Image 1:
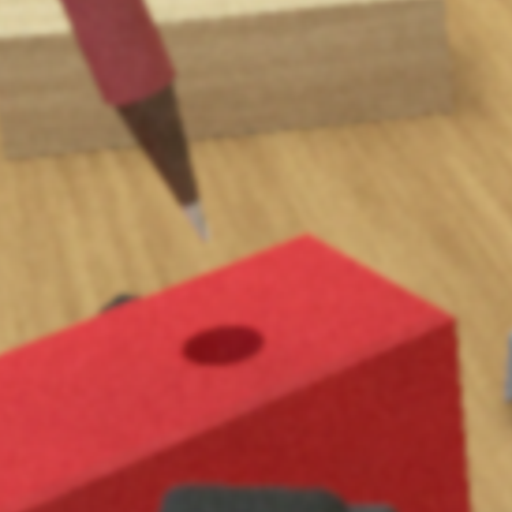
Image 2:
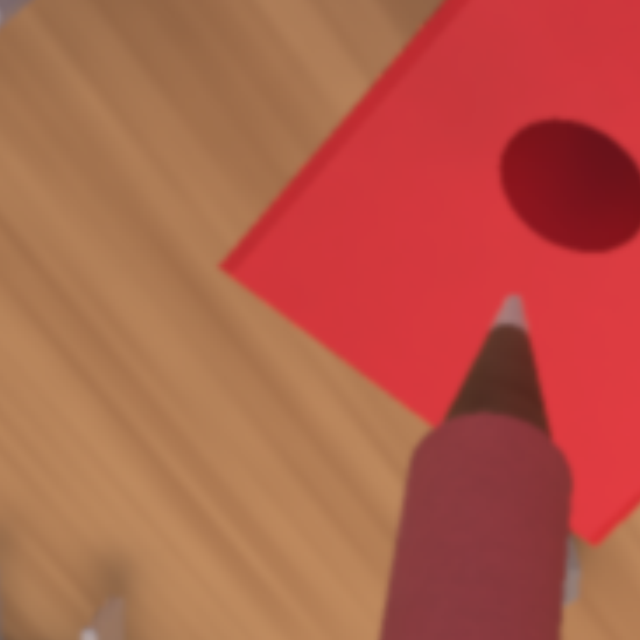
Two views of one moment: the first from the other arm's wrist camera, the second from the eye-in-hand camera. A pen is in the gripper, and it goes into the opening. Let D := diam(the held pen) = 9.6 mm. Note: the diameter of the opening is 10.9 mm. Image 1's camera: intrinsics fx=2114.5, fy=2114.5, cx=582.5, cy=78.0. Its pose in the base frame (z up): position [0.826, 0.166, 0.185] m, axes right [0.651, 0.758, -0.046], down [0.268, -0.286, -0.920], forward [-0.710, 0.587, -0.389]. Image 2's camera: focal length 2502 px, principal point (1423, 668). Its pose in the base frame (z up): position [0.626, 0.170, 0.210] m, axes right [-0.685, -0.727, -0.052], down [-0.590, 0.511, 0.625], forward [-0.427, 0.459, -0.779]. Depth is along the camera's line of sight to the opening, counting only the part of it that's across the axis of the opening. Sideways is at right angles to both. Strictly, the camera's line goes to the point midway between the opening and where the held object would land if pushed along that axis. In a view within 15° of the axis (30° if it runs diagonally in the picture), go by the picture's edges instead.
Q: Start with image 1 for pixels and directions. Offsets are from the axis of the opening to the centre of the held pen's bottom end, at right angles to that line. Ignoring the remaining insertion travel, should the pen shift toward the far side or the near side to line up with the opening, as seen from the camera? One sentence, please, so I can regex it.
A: It should shift toward the near side.

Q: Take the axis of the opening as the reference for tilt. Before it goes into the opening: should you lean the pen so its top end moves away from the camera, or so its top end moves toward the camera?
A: toward

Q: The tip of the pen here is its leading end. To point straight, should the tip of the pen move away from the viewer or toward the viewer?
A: away

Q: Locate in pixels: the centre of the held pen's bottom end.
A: (206, 239)

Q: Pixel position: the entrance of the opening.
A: (223, 345)

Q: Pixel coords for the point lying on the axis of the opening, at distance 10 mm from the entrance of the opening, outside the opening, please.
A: (214, 276)

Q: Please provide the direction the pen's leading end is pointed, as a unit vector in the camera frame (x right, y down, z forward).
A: [0.31, 0.88, 0.36]

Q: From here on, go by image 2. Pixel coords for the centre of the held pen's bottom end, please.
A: (513, 300)

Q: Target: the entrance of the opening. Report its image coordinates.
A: (574, 187)

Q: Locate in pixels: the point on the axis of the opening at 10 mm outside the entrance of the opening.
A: (529, 256)

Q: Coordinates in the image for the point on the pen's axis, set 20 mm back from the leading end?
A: (493, 462)

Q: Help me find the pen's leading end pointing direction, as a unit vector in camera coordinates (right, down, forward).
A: [-0.21, -0.61, 0.76]

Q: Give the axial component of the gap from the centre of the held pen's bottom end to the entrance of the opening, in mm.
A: 15.1 mm

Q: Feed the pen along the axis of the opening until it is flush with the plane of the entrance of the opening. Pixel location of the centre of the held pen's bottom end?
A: (583, 194)

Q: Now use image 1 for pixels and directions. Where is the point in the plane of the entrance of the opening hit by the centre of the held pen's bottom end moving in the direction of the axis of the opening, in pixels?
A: (219, 343)
